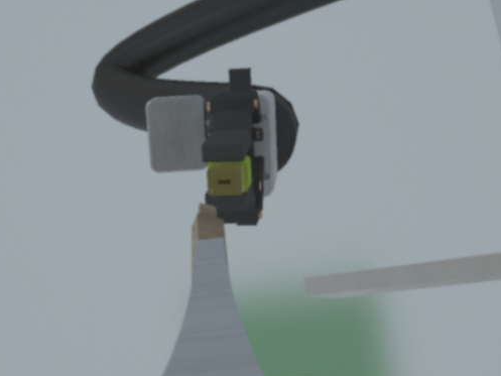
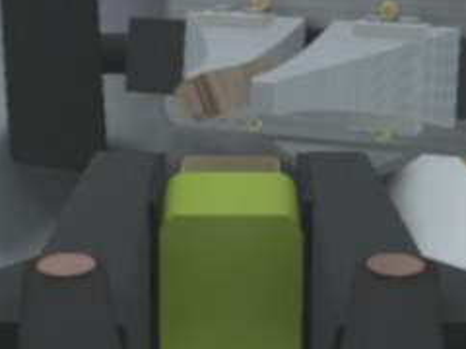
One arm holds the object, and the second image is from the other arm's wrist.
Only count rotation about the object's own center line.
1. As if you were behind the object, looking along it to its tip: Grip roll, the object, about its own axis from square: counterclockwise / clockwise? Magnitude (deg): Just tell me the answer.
Clockwise, 26 degrees
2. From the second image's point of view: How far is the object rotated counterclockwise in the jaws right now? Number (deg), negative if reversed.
26
